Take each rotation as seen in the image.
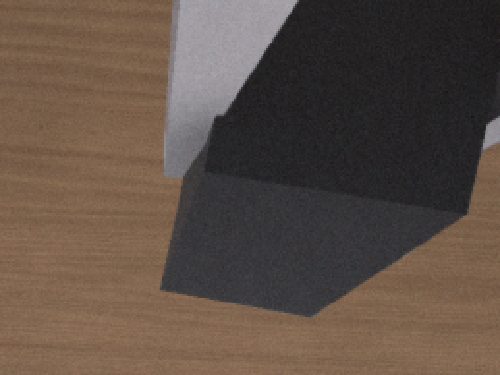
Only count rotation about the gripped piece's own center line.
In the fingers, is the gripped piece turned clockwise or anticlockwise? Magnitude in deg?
12° clockwise
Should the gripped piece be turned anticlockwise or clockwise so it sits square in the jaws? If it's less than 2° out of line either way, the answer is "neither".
Anticlockwise
